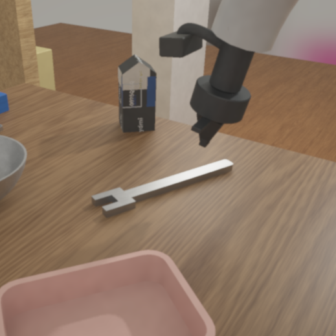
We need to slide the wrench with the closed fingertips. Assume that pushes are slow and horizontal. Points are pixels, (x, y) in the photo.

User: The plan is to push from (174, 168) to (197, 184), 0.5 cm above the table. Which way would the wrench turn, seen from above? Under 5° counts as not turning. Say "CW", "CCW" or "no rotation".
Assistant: CW
